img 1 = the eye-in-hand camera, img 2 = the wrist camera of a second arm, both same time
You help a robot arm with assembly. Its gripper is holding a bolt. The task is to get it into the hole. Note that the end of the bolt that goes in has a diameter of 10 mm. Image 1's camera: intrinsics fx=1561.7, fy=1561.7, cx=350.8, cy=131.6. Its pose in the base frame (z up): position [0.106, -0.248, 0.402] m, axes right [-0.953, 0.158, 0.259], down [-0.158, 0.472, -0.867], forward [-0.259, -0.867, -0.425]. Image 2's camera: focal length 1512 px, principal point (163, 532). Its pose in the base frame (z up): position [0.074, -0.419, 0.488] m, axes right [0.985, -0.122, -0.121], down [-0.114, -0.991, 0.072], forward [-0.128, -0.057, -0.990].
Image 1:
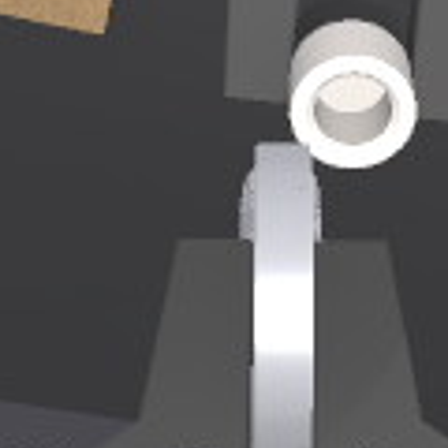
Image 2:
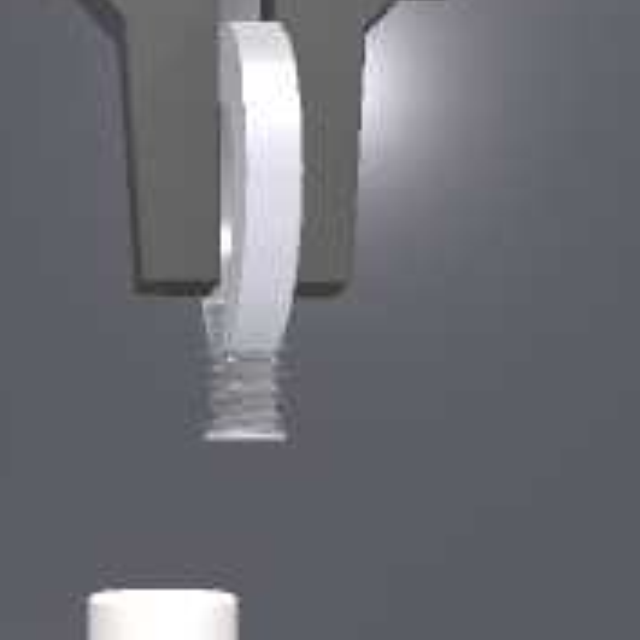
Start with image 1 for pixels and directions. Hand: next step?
Shift the bolt 1.01 cm right and 0.13 cm closer to the camera. Then guide it straight in.
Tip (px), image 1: (280, 191)
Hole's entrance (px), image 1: (353, 114)
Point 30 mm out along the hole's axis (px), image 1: (362, 226)
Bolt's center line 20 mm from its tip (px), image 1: (281, 273)
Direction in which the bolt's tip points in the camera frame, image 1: [-0.05, -0.44, 0.90]
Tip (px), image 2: (245, 438)
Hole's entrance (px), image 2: (163, 595)
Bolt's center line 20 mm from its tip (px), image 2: (245, 268)
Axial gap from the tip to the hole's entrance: 1.85 cm
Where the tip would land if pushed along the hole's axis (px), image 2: (244, 593)
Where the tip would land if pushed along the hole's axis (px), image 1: (280, 125)
